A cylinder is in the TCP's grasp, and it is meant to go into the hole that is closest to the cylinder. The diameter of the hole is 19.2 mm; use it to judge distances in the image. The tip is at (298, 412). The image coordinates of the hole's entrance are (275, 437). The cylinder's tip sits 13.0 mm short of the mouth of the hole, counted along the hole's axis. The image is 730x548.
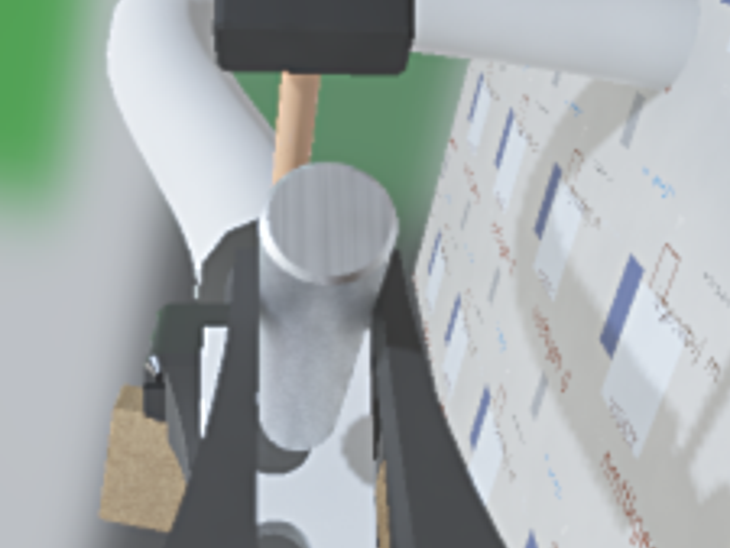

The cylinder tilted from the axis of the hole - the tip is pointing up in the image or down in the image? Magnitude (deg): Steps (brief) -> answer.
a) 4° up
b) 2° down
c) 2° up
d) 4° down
Tip at (298, 412)
50 mm back along its center line: (309, 343)
If it were straight, that would be at (309, 351)
The difference has a component of 7.6 px up in the image
At about 5.09 px/mm, that's 7.6 / 5.09 = 1.5 mm
Its rear end leans asin(1.5 / 50) = 2° that way, so its tip points down in the image
So: b
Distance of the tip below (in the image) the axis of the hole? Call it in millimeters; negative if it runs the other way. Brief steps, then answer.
Tip at (298, 412), hole at (275, 437)
Gap along the axis ≈ 13.0 mm
Pushed straight in, it lands at (296, 424)
Its miss has a component of 12.7 px up in the image
Scale that way ≈ 3.95 px/mm
Offset = 12.7 / 3.95 = 3.2 mm
So: -3.2
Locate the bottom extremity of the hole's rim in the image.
(275, 475)
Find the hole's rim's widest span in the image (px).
77 px
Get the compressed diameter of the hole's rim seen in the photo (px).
75 px
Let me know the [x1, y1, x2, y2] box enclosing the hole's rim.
[237, 399, 313, 475]
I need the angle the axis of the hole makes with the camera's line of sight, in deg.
12°
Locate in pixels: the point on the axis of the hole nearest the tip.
(276, 425)
